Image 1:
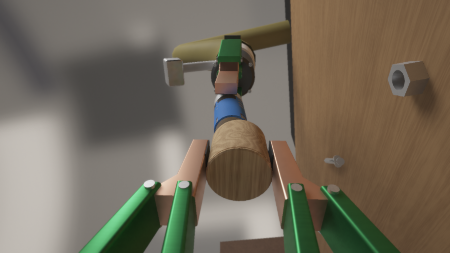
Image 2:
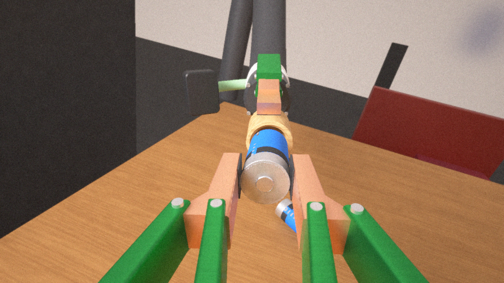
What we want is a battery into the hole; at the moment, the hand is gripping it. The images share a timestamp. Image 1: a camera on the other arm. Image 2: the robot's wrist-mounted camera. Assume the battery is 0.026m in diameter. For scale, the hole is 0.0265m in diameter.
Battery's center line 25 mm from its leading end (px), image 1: (229, 115)
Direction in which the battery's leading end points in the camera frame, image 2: [0.10, -0.36, 0.93]
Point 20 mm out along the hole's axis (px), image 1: (238, 129)
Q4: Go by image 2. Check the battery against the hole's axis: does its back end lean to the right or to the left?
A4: Left
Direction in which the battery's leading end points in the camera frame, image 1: [0.03, 0.50, -0.87]
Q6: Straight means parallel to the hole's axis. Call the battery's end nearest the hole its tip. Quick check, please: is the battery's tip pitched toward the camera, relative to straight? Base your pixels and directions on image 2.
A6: No
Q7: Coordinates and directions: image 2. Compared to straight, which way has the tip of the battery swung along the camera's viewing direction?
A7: Away from the camera
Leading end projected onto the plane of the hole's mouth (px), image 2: (268, 137)
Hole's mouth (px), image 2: (269, 143)
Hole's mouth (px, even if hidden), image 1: (238, 143)
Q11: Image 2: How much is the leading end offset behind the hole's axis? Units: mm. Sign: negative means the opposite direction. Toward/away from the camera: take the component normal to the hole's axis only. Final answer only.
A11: -5.3
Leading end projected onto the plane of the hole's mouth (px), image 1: (230, 142)
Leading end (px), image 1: (231, 131)
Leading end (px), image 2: (268, 146)
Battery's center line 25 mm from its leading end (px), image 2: (267, 162)
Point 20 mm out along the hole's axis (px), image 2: (269, 156)
